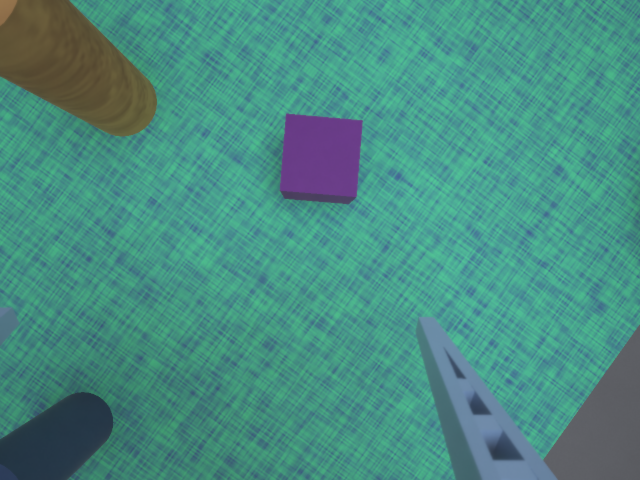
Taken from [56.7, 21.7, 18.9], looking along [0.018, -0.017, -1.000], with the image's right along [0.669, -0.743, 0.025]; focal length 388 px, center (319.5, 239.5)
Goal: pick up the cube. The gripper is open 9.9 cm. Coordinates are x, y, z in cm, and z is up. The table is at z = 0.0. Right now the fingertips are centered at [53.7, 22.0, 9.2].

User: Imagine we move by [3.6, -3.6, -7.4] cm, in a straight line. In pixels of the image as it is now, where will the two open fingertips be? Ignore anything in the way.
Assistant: [261, 275] and [484, 281]

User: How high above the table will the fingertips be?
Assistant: 1.8 cm

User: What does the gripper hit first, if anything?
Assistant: Nothing
